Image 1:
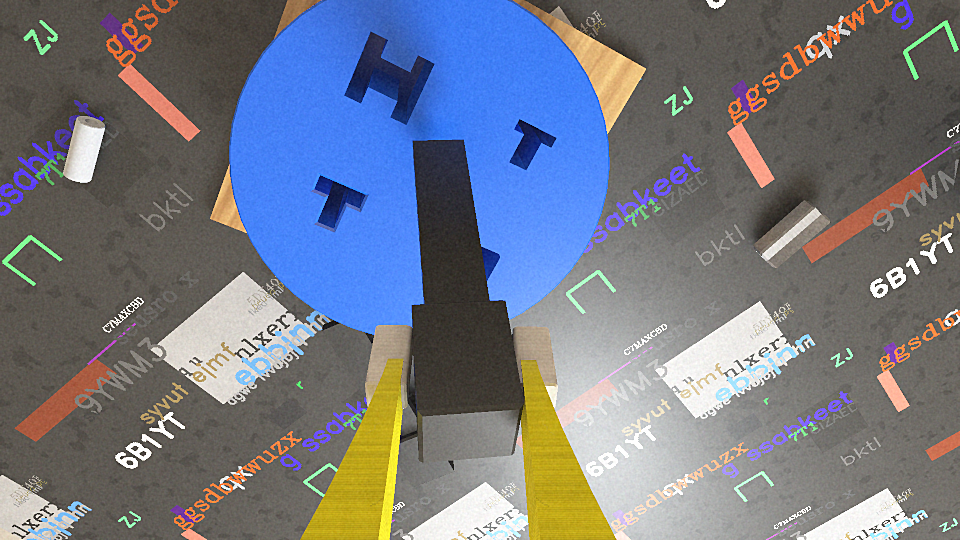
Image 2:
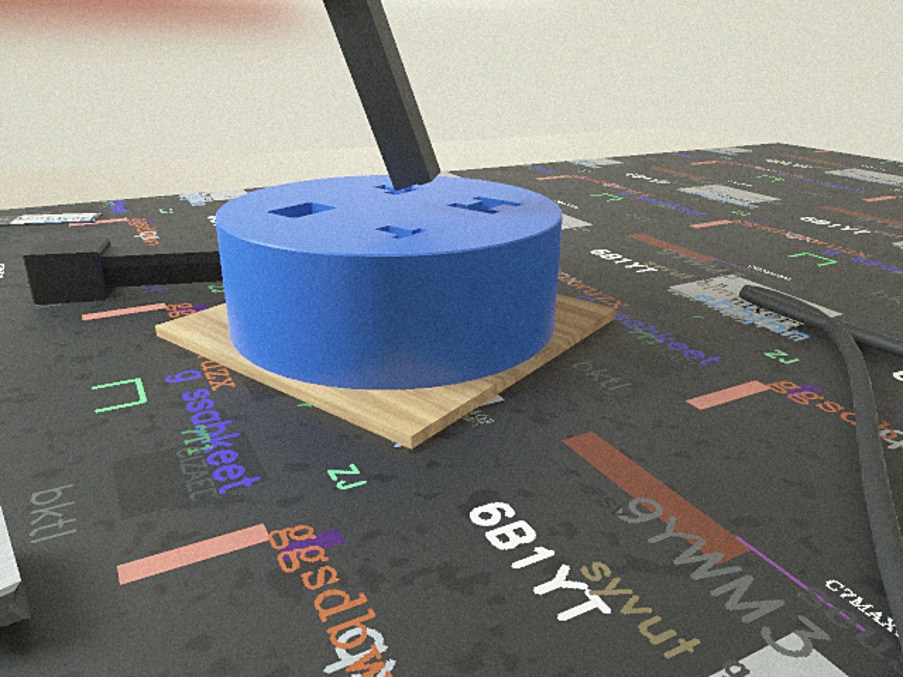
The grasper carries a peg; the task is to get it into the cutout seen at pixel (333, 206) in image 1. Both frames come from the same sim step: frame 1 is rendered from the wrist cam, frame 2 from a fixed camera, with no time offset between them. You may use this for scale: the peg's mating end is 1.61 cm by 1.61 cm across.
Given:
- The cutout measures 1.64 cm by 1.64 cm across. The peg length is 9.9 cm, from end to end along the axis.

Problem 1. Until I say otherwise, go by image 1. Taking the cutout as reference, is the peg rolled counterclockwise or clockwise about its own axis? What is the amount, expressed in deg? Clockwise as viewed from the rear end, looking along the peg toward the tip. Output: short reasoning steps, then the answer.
Across its tip, its midline runs from (413, 161) to (462, 160)
Matched to the cutout, that would run from (415, 152) to (460, 168)
So it's rolled about 26° counterclockwise
Answer: Counterclockwise, 26 deg

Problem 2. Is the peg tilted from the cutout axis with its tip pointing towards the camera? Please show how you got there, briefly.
Tip at (438, 160)
50 mm back along its center line: (451, 274)
If it were straight, that would be at (444, 220)
The difference has a component of 57.4 px away from the camera
At about 3.47 px/mm, that's 57.4 / 3.47 = 16.5 mm
Its rear end leans asin(16.5 / 50) = 19° that way, so its tip points towards the camera
Answer: Yes

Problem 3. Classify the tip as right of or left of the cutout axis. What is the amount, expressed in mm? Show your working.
Tip at (438, 160), cutout at (333, 206)
Gap along the axis ≈ 9.9 mm
Pushed straight in, it lands at (437, 151)
Its miss has a component of 95.8 px right
Scale that way ≈ 2.98 px/mm
Offset = 95.8 / 2.98 = 32.1 mm
Answer: Right, 32.1 mm

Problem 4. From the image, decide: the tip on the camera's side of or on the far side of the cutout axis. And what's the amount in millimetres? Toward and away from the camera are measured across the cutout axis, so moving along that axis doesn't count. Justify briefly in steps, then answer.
Image 1: tip at (438, 160), cutout at (333, 206)
Image 2: tip at (416, 183), cutout at (394, 188)
Let g be the gap along the axis, d the offset away from image 1's camera, and s the offset to the right in image 1
s ≈ 32.1 mm
In image 1 it looks -24.0 mm out along the axis: 0.38 g + 0.91 d - 0.17 s = -24.0
In image 2 it looks 1.8 mm out along the axis: 0.98 g + 0.09 d - 0.18 s = 1.8
Solving: g = 10.0 mm, d = -24.5 mm
Answer: Camera's side, 24.5 mm

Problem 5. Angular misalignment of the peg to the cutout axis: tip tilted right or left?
Left

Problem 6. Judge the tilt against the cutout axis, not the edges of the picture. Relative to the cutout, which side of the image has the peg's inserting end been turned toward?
Left
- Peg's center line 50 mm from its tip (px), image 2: (365, 44)
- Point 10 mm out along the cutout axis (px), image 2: (393, 164)
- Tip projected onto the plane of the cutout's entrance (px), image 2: (416, 210)

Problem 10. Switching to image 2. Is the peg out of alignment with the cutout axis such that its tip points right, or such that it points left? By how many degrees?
Right, 20 deg

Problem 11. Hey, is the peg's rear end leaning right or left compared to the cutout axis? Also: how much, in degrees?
Left, 20 deg
